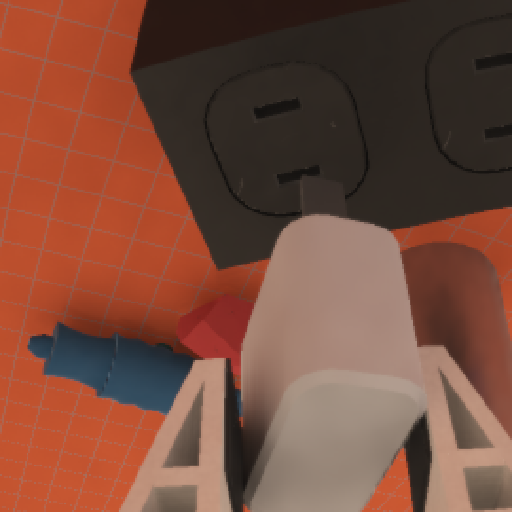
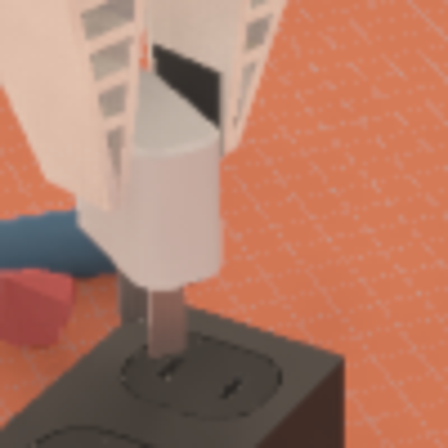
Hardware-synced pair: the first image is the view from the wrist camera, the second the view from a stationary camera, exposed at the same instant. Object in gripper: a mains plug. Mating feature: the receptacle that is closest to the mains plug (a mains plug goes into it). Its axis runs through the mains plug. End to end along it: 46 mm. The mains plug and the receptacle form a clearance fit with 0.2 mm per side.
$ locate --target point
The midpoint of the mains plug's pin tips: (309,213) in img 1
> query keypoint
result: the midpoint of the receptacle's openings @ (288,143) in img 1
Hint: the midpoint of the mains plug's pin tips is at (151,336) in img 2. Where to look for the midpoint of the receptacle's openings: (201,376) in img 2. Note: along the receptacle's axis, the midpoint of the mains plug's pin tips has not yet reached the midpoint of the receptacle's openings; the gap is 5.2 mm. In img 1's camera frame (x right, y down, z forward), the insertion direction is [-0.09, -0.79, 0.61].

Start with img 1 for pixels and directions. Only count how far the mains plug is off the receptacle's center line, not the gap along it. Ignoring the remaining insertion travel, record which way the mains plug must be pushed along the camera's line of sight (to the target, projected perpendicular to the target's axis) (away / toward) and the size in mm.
Toward, 9.6 mm

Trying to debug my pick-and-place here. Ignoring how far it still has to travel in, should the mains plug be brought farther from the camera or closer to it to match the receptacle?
Closer

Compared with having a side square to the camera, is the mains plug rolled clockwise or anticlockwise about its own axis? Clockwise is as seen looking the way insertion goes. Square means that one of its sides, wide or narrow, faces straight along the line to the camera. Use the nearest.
clockwise

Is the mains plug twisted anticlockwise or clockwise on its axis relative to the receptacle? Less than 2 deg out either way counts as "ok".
clockwise

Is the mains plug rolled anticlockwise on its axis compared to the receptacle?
no

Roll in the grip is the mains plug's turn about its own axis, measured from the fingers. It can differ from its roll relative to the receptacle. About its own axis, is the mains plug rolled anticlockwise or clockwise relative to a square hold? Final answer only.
clockwise

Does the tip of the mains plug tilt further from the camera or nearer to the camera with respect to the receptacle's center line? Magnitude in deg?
0.1 deg nearer
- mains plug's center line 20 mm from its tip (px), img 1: (316,306)
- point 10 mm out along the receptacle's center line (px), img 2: (199,328)
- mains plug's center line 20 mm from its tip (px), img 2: (148,239)
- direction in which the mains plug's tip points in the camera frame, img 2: [-0.01, 0.86, 0.51]
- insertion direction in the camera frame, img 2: [0.00, 0.85, 0.52]
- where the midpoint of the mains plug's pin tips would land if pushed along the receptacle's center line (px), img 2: (152,361)
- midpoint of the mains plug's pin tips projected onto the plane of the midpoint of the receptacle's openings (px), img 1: (307,192)
